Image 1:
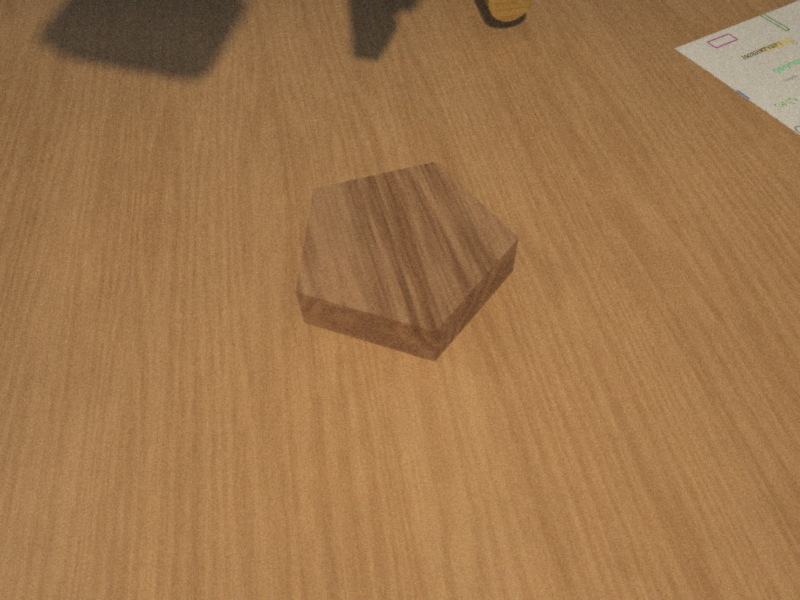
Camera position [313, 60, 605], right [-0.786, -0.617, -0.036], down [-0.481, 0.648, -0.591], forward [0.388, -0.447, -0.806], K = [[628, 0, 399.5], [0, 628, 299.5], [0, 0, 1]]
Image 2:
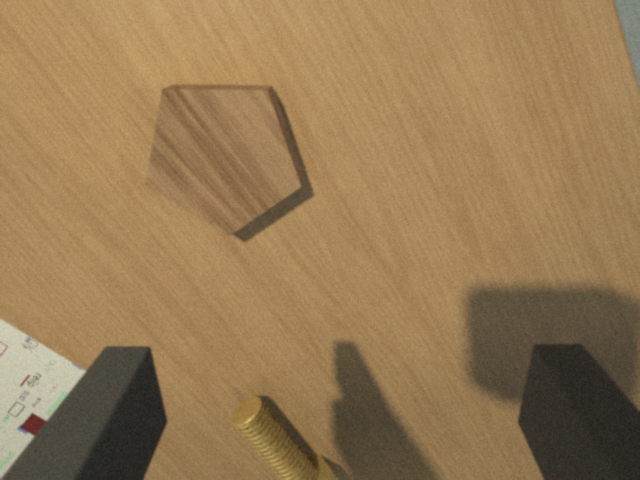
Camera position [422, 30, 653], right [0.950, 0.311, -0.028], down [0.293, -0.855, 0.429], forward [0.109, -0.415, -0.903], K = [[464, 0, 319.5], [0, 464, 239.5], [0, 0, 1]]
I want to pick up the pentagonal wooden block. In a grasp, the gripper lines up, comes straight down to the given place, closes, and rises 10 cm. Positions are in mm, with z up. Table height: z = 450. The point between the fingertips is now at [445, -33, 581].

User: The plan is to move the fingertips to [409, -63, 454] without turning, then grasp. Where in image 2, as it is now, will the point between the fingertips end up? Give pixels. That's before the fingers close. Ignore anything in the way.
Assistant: [243, 218]

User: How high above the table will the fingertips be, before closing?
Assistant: 4 mm

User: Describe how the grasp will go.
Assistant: It slips out as the fingers close.
